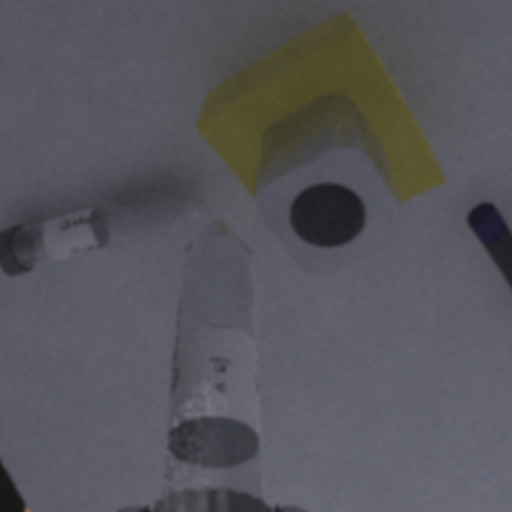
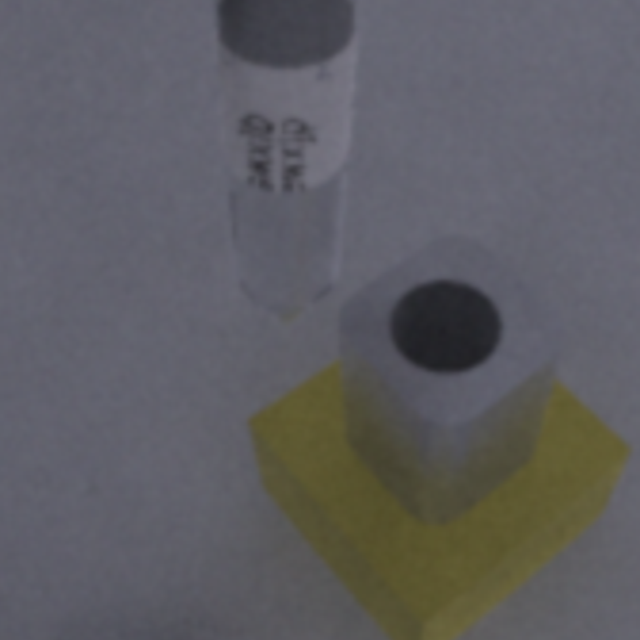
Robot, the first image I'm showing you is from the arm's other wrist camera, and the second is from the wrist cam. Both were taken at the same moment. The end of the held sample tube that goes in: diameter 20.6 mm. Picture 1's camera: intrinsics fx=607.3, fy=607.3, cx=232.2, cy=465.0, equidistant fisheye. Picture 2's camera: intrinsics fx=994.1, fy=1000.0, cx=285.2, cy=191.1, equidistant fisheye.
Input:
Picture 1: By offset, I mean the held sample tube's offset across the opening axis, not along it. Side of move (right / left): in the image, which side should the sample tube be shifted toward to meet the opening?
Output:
Right

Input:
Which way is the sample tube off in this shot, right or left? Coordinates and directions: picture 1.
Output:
It's off to the left.

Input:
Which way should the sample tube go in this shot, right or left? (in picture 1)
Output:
It should go right.

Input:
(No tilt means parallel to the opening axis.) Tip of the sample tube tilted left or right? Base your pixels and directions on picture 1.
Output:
Left

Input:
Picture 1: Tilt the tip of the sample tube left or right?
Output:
Right

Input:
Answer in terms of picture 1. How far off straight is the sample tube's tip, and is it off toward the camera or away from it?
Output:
4.3°, toward the camera

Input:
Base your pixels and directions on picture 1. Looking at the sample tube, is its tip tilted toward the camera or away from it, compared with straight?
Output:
toward
